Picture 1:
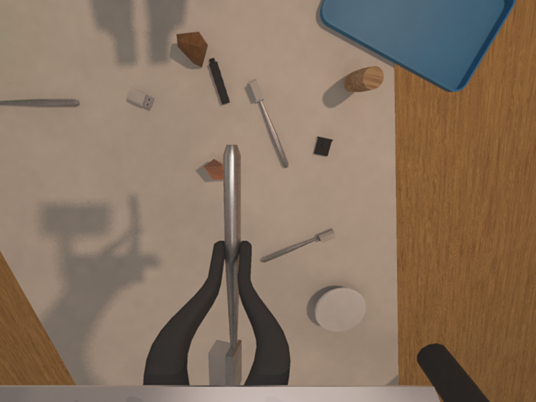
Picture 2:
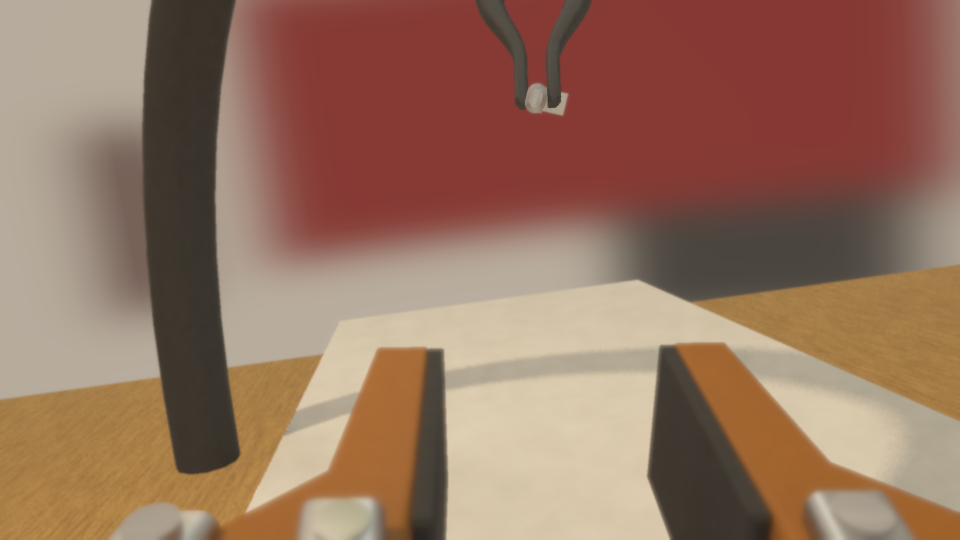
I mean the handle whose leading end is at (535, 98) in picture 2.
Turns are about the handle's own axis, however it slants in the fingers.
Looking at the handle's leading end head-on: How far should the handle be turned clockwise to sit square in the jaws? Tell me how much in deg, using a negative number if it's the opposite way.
-15
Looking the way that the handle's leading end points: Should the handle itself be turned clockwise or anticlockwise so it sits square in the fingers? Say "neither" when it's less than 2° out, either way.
clockwise
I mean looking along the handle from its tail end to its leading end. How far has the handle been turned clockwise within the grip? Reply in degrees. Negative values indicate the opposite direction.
-15
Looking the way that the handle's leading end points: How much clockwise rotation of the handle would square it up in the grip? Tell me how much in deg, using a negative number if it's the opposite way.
15
